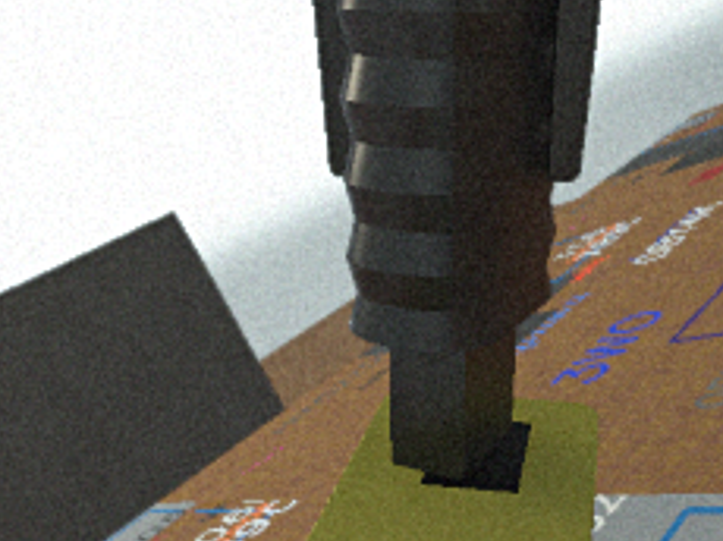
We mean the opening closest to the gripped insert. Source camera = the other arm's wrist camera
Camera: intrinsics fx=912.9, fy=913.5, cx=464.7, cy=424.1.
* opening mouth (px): [479, 451]
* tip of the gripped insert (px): [454, 447]
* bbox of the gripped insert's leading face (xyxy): [394, 418, 509, 480]
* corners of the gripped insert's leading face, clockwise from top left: [394, 464], [447, 418], [509, 431], [462, 480]
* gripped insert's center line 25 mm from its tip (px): [456, 307]
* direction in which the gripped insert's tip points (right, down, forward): [-0.02, 0.91, 0.42]

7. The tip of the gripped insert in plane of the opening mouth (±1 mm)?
yes
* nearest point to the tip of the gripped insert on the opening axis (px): [479, 448]
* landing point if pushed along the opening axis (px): [454, 450]

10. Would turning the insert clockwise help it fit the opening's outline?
No.

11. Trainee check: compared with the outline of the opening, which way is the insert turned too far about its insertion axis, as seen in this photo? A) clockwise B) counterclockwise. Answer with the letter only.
A

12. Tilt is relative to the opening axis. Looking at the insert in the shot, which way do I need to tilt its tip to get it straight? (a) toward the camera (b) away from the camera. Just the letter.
b

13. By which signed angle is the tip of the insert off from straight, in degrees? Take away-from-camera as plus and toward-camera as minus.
-3°

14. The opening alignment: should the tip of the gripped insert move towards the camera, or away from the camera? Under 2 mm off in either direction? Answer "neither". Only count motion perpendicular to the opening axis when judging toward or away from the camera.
neither

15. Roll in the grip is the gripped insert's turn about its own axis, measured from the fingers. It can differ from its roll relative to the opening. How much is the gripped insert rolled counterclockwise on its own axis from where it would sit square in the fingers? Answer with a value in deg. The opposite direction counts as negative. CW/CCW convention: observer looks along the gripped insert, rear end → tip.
-24
